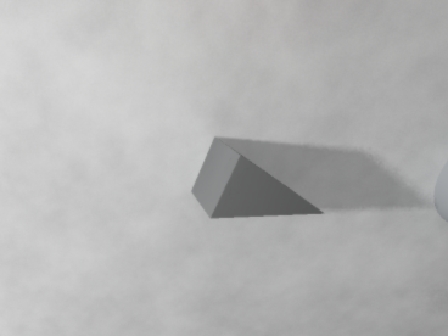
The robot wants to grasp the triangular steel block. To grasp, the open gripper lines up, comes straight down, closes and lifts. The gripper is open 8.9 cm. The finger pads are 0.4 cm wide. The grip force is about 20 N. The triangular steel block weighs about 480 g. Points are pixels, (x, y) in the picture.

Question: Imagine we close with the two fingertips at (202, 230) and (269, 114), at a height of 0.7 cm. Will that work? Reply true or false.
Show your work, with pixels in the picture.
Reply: Way in: clear.
The fingers overlap it by 3.8 cm from their tips.
Width at the pads: 2.9 cm
Once gripped, the pads press on it about 15° from head-on.
Weight: about 480 g
Center of mass: (244, 183), 0.1 cm horizontally from the middle of where it's gripped
The pads can hold that.
Answer: true
